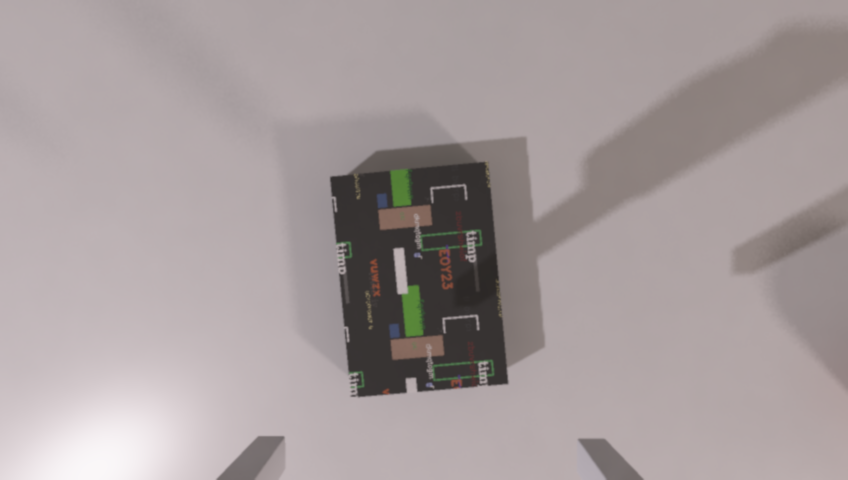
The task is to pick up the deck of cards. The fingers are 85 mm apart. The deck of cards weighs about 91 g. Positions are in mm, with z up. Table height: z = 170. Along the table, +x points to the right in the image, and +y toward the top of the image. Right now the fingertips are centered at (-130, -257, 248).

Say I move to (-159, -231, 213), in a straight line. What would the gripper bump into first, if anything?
Nothing

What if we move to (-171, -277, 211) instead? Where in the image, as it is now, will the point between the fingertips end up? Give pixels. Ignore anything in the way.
(319, 458)

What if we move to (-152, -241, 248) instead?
(353, 397)

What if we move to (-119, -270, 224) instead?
(461, 459)

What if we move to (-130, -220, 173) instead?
(430, 294)

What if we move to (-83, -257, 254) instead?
(598, 466)

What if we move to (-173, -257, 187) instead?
(326, 386)

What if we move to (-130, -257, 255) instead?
(430, 466)
